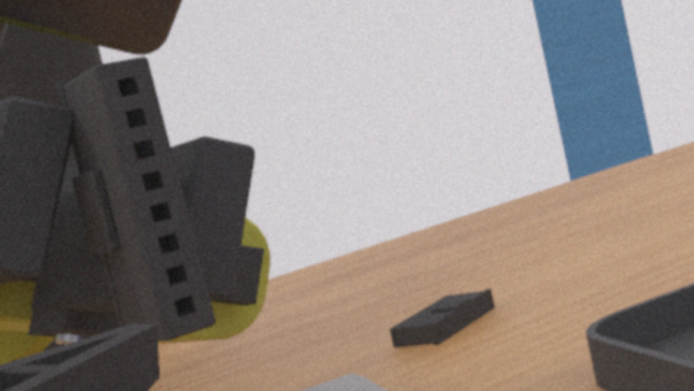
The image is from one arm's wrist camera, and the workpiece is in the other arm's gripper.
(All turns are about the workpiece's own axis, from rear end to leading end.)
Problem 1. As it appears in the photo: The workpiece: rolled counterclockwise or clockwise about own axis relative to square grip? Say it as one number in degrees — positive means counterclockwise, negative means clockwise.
24

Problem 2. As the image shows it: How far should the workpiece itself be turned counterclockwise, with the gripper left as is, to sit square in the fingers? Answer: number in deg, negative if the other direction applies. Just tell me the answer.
-24

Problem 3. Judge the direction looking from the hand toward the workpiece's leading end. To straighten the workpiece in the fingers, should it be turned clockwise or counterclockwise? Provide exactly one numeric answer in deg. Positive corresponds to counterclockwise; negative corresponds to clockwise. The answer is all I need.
24
